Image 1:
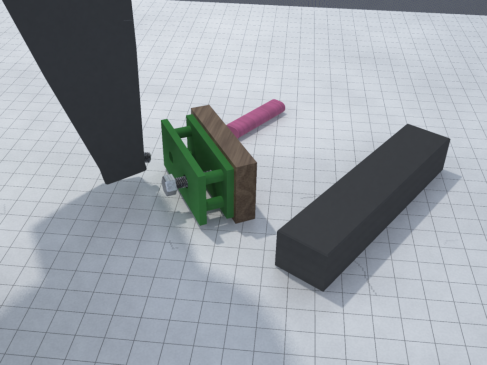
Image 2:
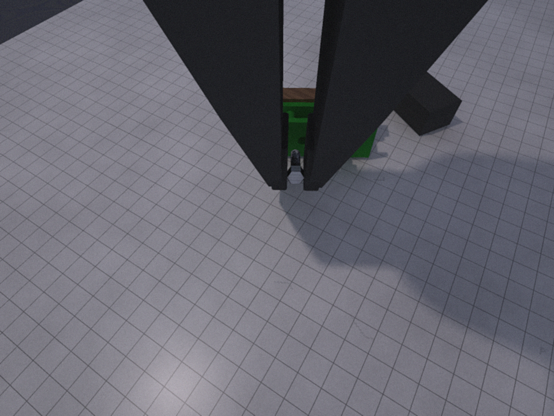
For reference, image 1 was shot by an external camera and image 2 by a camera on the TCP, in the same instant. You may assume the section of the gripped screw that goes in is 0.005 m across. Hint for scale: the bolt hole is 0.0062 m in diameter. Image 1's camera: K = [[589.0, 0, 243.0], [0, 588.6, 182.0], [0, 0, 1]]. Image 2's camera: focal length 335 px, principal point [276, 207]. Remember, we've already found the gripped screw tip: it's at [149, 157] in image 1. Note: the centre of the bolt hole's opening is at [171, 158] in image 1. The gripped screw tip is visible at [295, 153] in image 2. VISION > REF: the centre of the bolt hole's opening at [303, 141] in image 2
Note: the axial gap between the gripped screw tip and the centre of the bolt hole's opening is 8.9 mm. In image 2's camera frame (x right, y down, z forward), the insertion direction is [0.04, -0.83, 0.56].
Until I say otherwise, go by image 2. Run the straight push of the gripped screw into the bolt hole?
No. Tilt the gripped screw's tail end 16° away from the camera, pivoting on its tip. Shift the gripped screw 4.2 mm right. Then push it straight in.
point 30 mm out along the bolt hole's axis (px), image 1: [105, 172]
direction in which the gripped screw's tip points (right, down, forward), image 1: [0.88, 0.01, 0.48]
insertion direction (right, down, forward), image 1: [0.92, -0.22, 0.34]
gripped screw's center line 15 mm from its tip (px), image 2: [295, 169]
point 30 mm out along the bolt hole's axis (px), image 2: [303, 185]
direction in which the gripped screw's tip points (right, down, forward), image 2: [0.04, -0.65, 0.76]
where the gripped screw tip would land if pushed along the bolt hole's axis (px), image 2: [295, 141]
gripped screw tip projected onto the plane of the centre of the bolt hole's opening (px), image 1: [168, 153]
